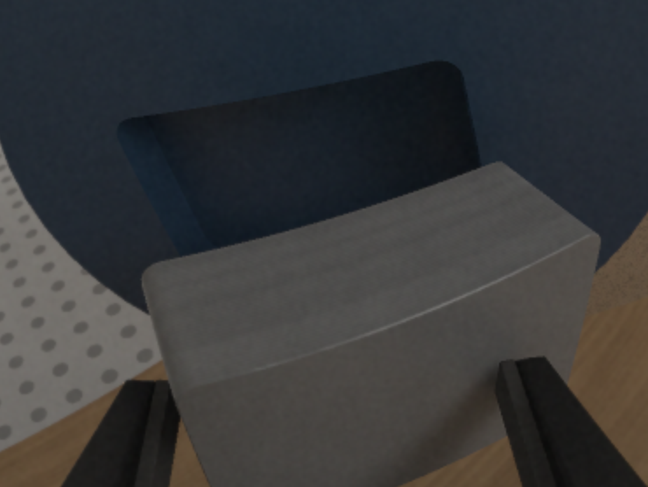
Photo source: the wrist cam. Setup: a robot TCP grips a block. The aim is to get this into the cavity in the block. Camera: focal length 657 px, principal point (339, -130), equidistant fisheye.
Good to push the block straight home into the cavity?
Not yet. Swing the block's rear end 24° left and 7° away from the camera, pivoting on its leading end. Turn it 12° counterclockwise, as seen from its rear end. Shift the block 7 mm left and 8 mm toward the camera. Then push it straight in.
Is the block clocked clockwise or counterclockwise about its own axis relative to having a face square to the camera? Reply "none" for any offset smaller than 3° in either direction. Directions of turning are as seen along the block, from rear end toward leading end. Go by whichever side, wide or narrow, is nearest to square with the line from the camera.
Clockwise
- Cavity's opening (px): (312, 198)
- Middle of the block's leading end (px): (347, 315)
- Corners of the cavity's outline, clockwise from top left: (108, 120), (458, 54), (497, 248), (202, 293)
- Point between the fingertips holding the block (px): (336, 394)
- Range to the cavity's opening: 12.4 cm
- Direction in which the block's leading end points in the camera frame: [-0.40, -0.13, 0.91]
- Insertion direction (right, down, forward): [0.02, -0.24, 0.97]
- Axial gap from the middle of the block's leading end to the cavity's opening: 22 mm
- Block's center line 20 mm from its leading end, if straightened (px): (346, 416)
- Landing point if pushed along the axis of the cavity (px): (348, 228)
